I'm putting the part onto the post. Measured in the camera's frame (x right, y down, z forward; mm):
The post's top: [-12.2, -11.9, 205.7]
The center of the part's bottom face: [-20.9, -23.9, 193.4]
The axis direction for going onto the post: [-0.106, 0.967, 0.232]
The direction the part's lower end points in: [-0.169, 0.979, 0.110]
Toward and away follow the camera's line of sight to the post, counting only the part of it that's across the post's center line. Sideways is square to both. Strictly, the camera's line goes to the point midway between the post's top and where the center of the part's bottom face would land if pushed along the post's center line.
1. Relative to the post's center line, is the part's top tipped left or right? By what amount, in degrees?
right, 4°
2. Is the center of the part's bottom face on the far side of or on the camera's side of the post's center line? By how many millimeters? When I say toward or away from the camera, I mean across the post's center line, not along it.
camera's side, 8 mm
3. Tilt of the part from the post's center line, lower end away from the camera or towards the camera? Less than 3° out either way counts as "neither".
towards
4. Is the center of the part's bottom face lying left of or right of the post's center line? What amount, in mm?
left, 11 mm
